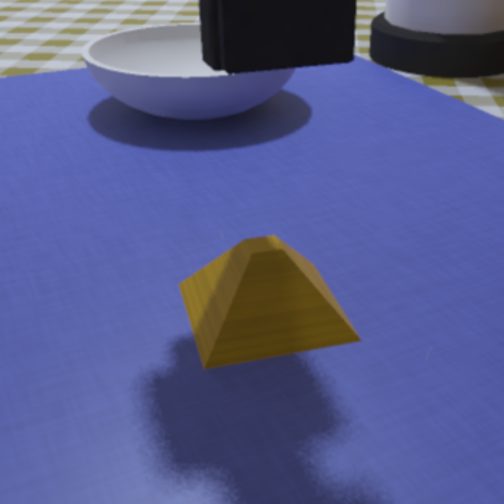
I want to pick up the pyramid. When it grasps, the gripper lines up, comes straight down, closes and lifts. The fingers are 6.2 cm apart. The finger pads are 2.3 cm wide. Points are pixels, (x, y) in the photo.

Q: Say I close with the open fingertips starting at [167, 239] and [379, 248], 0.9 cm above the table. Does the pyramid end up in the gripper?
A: No.
